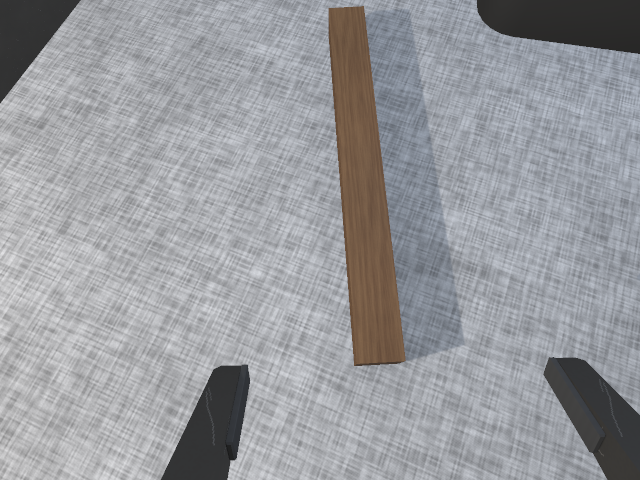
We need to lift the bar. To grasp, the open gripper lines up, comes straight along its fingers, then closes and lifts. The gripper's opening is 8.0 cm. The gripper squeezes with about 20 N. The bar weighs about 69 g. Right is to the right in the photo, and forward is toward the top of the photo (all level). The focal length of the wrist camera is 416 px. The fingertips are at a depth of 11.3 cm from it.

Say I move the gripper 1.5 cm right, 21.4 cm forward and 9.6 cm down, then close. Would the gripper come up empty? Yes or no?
No
